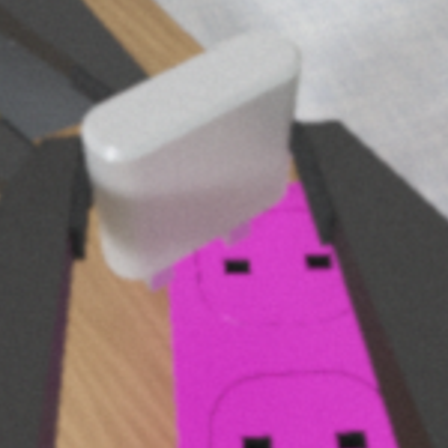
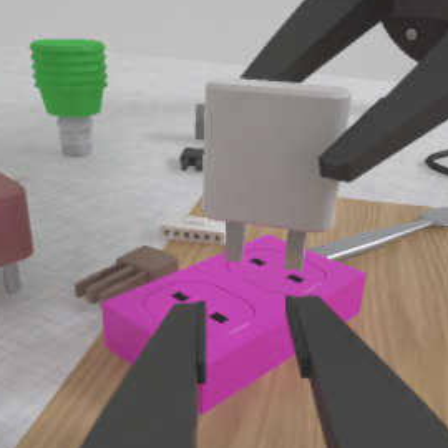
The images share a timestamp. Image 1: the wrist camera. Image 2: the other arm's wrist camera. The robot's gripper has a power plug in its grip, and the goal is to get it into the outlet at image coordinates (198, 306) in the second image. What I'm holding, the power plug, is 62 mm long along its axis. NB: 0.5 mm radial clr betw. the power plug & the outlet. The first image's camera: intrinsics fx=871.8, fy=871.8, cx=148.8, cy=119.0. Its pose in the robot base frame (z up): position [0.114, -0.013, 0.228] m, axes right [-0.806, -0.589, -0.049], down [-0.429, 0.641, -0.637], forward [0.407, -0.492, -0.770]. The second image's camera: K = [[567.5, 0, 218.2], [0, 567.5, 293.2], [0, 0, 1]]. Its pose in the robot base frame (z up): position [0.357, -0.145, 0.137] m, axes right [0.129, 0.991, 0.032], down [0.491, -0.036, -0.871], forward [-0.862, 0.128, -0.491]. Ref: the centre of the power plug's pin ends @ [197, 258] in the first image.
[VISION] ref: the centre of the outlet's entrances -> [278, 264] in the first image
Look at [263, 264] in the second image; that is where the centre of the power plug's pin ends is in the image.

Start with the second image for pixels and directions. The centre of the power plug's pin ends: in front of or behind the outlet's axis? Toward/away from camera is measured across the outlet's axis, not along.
In front

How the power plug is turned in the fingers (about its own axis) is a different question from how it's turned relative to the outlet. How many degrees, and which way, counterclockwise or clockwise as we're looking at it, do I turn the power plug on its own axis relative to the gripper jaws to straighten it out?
30 degrees clockwise

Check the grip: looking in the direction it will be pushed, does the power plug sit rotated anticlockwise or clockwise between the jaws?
It sits rotated anticlockwise between the jaws.

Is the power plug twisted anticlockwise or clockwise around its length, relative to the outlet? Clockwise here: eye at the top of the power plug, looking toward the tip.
Anticlockwise

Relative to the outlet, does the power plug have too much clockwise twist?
No.

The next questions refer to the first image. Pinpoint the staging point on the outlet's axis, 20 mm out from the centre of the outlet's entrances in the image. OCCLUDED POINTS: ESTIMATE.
[283, 223]

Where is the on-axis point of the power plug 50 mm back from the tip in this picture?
[195, 128]

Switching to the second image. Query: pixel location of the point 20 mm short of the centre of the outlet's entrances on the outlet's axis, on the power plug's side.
[199, 261]

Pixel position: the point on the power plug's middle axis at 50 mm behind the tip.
[274, 125]

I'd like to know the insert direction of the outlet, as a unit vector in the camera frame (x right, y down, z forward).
[-0.03, 0.87, 0.49]

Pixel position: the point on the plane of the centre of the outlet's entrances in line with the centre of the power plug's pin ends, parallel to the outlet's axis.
[259, 319]

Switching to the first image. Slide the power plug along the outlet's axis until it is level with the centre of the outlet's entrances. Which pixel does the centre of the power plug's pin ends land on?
[198, 304]
